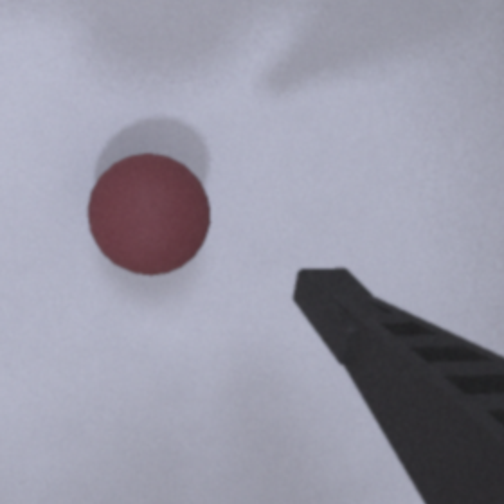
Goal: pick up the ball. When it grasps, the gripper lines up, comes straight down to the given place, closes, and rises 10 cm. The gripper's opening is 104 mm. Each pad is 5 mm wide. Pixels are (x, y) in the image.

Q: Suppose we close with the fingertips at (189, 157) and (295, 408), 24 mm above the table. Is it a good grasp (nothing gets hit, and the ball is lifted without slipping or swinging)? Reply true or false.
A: false
